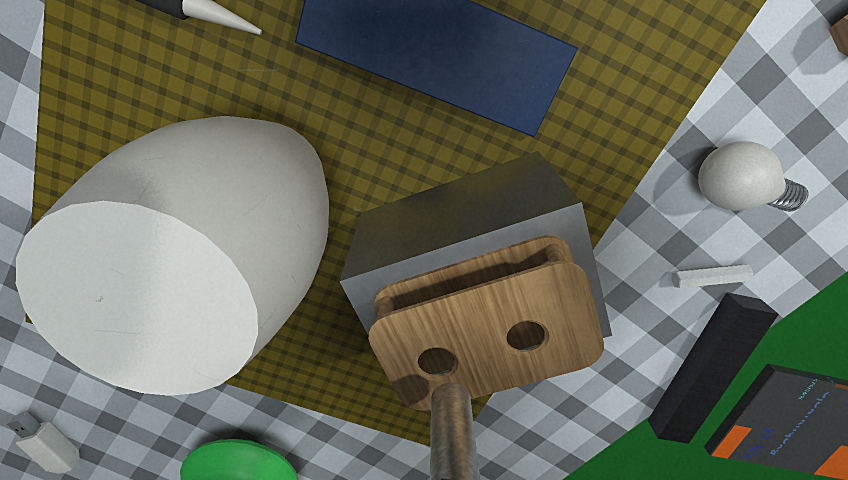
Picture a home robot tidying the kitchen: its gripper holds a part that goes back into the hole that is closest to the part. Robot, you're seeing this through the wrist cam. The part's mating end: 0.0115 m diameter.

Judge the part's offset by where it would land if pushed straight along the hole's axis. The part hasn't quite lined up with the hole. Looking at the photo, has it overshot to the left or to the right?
It has overshot to the right.
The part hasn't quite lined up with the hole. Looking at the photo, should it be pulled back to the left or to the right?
It should be pulled back to the left.
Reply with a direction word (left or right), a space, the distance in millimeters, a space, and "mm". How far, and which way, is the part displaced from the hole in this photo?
right 3.8 mm
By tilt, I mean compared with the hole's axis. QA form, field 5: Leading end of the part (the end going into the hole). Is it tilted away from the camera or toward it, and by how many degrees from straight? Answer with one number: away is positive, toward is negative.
9.6°
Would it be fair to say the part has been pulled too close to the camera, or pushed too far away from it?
pushed
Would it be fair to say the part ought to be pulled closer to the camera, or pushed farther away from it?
pulled
